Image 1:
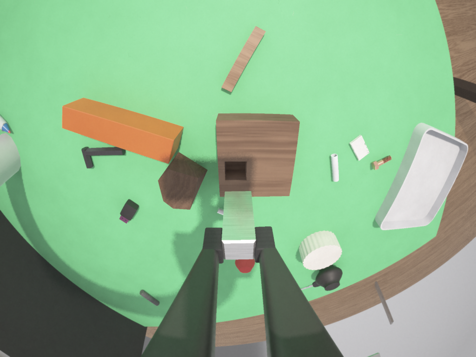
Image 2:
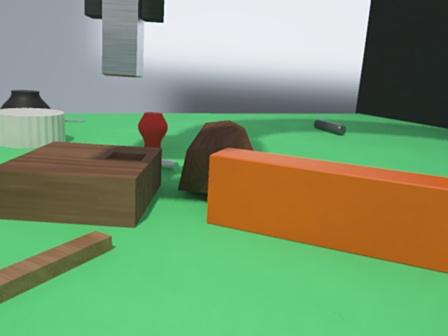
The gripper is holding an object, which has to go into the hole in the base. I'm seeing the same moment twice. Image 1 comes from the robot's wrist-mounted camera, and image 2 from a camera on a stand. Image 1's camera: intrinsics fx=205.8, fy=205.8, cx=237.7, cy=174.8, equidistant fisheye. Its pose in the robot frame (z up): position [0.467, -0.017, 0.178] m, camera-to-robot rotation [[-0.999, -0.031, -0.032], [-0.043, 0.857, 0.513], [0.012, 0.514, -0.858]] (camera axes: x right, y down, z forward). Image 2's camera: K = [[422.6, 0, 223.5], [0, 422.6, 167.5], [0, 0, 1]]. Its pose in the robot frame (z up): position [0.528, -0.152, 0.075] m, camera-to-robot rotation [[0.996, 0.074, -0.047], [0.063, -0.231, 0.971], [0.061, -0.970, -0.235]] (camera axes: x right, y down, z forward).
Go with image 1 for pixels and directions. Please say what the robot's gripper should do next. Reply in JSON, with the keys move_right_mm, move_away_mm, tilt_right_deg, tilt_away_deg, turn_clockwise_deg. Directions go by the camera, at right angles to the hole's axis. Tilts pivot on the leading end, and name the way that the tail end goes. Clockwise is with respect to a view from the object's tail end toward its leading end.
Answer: {"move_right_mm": -1.6, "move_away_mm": 1.4, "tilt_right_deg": 0, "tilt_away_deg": -2, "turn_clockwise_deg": 1}
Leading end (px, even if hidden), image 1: x=238, y=200
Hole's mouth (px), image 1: x=235, y=171
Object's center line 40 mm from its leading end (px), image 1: x=238, y=246
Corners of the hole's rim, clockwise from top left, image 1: x=224, y=161, x=246, y=161, x=246, y=180, x=225, y=180
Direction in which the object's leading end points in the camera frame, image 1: [-0.01, -0.54, 0.84]
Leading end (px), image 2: x=123, y=76
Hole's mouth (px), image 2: x=126, y=155
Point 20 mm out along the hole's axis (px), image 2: x=126, y=119
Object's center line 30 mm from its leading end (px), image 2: x=124, y=16
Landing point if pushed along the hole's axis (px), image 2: x=122, y=156
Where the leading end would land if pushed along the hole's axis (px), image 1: x=237, y=169
